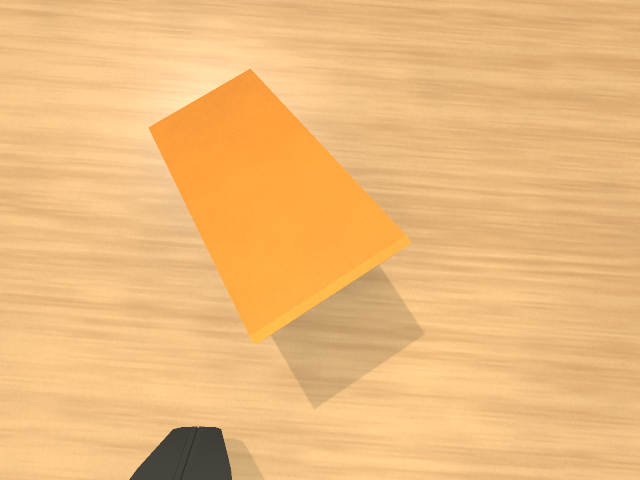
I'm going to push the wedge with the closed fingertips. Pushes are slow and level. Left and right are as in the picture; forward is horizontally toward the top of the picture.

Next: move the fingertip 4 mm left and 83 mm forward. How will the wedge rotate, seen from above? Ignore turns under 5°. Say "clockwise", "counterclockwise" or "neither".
clockwise

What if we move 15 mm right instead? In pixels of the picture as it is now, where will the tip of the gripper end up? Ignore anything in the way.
(254, 432)

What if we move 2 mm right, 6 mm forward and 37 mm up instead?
(157, 456)
